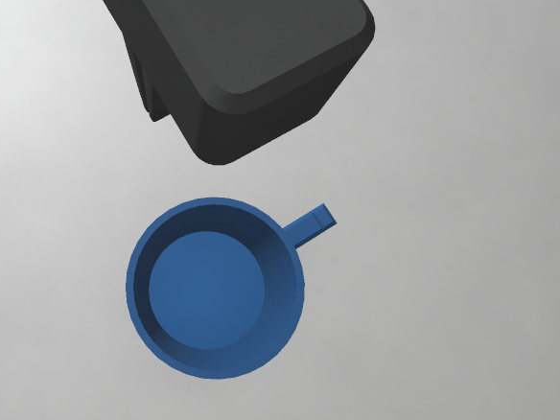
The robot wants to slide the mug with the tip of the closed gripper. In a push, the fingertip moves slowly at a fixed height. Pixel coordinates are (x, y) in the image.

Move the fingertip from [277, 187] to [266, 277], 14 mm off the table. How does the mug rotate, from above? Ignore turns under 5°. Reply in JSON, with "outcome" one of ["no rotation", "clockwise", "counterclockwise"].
{"outcome": "clockwise"}
